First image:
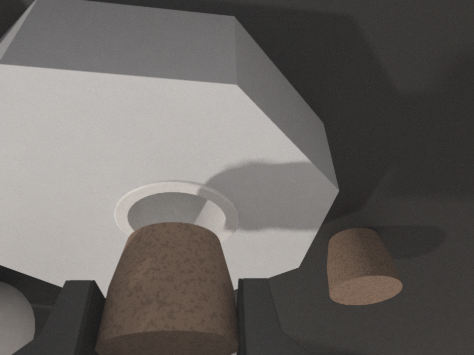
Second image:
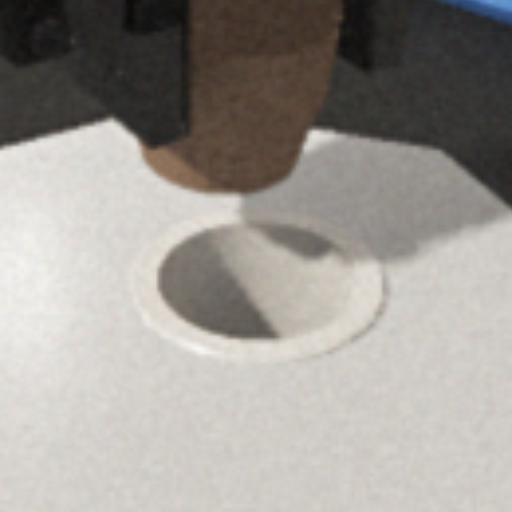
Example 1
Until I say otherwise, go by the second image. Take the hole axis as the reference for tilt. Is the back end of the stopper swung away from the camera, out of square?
No

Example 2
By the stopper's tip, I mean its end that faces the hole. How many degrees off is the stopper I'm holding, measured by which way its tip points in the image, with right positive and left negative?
-3°

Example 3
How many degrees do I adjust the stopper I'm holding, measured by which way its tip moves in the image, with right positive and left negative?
3°

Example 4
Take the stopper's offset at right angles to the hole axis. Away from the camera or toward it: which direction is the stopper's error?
Away from the camera.

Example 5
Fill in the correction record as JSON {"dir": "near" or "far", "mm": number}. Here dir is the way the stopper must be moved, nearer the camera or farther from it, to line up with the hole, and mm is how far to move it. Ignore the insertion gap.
{"dir": "near", "mm": 10.4}

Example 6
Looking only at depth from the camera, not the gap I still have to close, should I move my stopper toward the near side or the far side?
Toward the near side.

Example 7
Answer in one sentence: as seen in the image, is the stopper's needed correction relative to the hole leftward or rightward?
Its needed correction is rightward.

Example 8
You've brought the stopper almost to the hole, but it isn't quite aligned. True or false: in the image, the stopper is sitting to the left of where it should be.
True

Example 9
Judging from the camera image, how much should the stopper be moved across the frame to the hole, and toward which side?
5.8 mm toward the right
